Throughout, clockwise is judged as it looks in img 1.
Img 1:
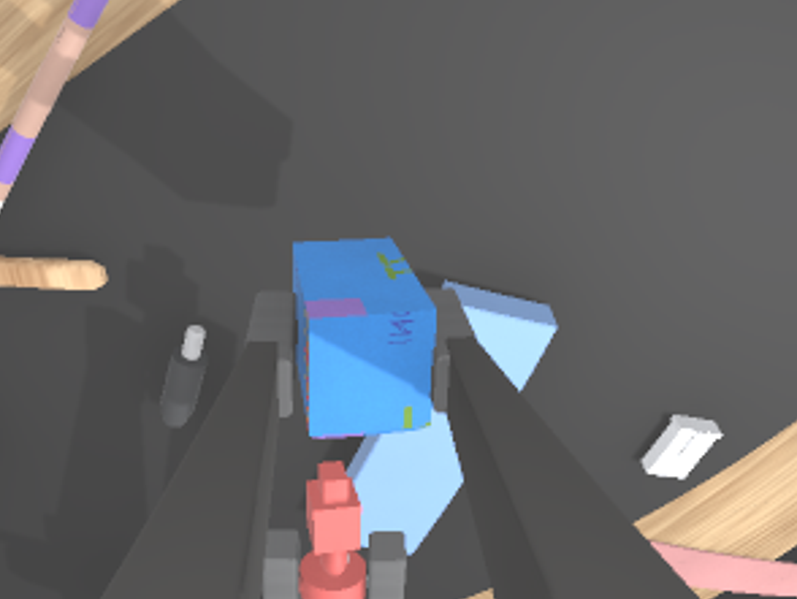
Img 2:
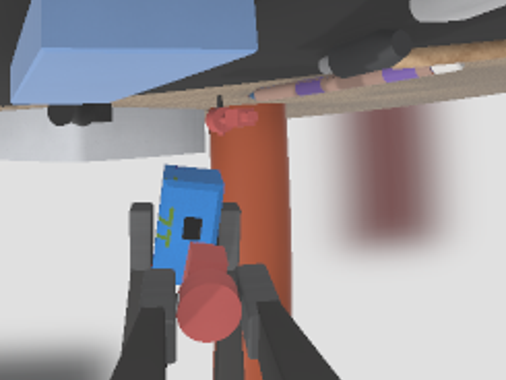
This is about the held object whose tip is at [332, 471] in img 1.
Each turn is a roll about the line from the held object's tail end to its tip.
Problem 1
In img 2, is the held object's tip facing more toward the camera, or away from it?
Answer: Away
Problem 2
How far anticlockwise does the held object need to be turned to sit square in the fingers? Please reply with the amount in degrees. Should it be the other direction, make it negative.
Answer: -12
